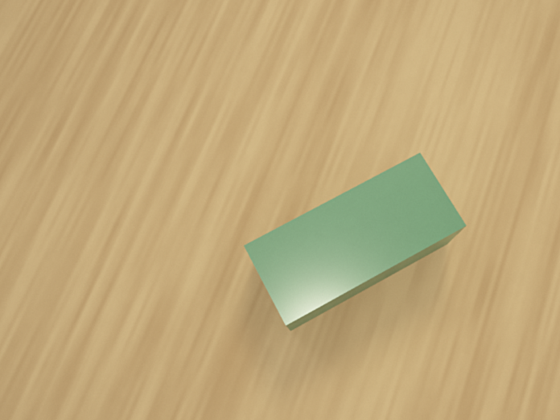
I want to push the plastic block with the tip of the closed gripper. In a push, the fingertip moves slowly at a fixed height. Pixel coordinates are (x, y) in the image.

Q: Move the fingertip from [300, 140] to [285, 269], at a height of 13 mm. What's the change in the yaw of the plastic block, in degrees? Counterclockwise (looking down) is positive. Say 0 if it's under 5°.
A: 33

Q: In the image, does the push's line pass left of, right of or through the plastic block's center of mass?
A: Left of it

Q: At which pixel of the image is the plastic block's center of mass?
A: [353, 244]

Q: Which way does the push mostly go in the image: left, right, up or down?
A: down
